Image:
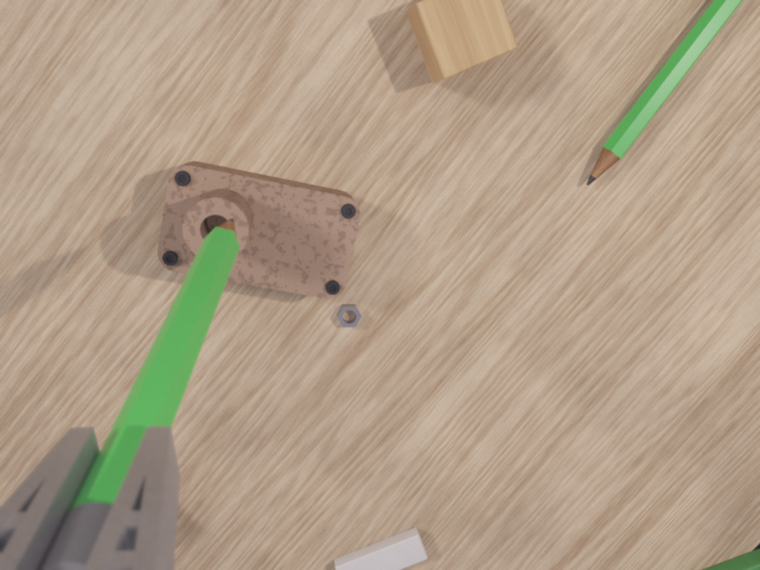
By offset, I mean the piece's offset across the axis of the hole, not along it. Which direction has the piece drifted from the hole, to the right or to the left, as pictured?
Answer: It has drifted to the right.
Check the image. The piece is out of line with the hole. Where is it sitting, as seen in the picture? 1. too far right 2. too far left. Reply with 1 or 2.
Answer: 1
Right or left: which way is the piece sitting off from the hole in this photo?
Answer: right
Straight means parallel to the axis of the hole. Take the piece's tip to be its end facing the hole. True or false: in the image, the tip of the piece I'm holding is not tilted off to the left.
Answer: True
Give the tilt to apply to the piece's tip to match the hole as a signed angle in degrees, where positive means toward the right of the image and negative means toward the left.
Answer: -6°
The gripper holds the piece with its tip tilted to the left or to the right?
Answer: The tip is tilted to the right.
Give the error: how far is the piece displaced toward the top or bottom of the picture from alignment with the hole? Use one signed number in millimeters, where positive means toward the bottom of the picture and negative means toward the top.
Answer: -8.4 mm
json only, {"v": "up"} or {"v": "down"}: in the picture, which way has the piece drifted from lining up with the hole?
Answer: {"v": "up"}
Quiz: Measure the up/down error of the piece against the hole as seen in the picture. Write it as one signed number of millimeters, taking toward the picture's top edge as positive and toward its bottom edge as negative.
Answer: +8.4 mm
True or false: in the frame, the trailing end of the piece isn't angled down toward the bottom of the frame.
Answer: False
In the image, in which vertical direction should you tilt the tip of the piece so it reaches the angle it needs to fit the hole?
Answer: Down
